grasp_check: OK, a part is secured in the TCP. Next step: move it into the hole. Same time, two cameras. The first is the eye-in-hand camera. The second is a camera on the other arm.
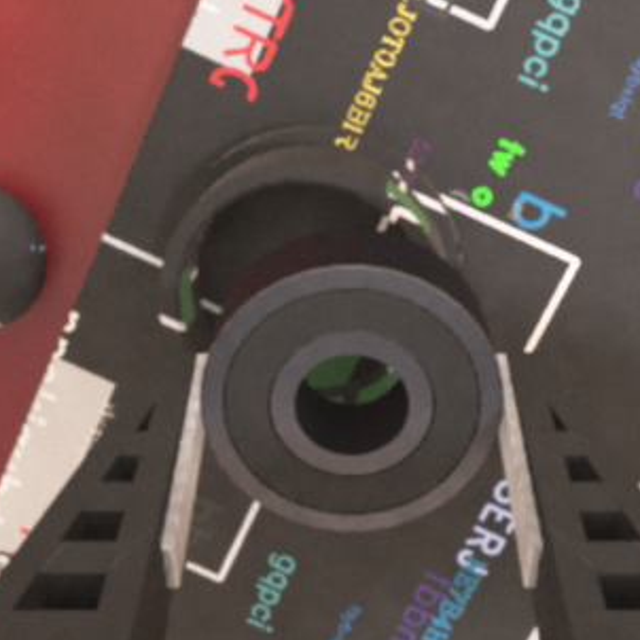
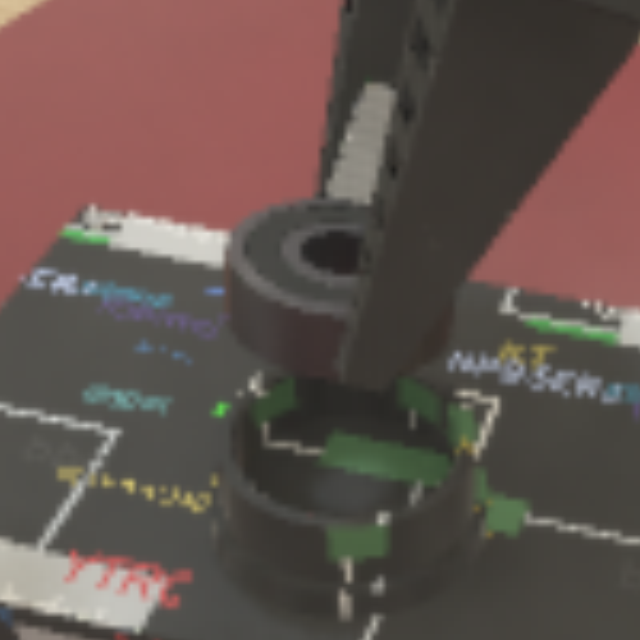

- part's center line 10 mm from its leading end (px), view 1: (351, 404)
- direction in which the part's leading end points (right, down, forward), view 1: [0.00, -0.30, 0.95]
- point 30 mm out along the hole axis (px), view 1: (261, 409)
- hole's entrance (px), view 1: (301, 305)
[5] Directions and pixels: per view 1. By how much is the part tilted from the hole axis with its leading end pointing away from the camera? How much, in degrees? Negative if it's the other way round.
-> -4.4
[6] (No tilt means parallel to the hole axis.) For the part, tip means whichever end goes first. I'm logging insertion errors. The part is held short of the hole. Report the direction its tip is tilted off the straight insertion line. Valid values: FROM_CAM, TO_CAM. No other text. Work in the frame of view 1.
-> TO_CAM
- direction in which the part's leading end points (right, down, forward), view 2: [-0.14, 0.74, 0.65]
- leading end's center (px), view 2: (340, 317)
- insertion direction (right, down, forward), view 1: [0.09, -0.20, 0.98]
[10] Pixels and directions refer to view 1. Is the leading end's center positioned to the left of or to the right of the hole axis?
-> right
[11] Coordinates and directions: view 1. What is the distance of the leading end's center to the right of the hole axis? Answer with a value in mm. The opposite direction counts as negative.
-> 7.7
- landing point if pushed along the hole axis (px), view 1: (361, 309)
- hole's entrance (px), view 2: (347, 435)
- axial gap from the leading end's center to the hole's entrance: 15.4 mm
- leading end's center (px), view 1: (351, 357)
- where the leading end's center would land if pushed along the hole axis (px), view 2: (343, 400)
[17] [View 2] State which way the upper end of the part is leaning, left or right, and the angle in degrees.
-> Right, 5.5 degrees
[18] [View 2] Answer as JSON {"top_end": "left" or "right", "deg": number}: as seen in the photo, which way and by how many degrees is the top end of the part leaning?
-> {"top_end": "right", "deg": 5.5}
